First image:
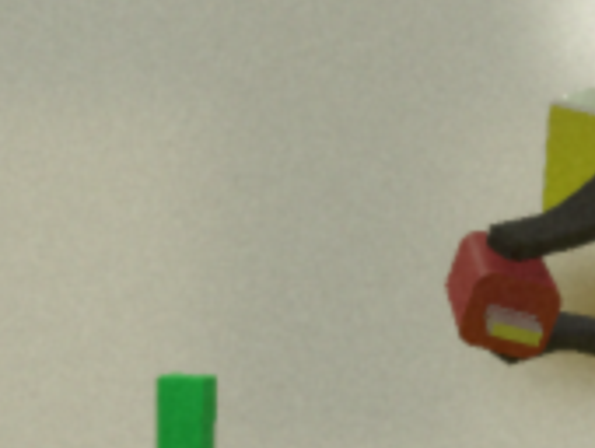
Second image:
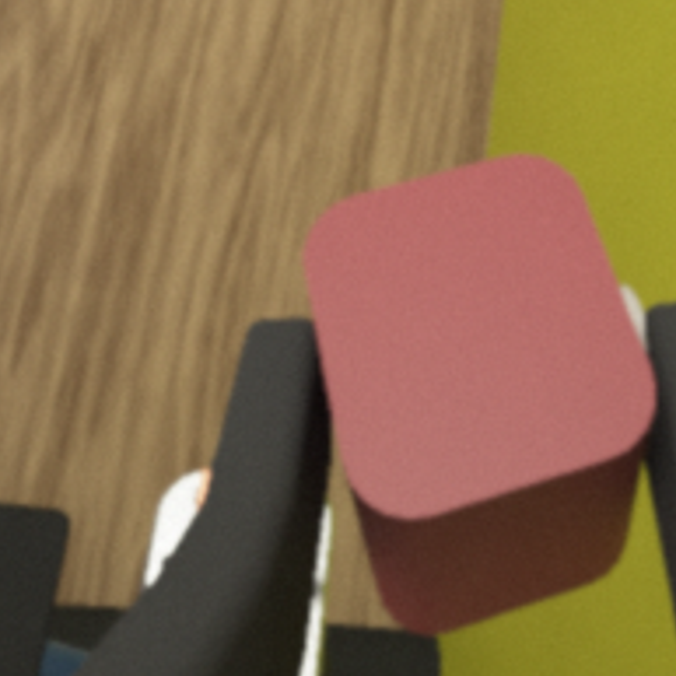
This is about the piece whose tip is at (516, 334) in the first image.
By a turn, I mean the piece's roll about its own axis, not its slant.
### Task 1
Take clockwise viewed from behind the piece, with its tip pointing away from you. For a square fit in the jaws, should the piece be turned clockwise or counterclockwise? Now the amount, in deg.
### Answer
Clockwise, 14°
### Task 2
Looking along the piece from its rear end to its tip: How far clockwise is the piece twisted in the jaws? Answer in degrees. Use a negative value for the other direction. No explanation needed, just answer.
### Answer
-14
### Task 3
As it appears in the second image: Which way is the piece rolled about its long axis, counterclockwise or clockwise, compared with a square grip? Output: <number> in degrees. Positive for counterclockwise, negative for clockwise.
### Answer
14
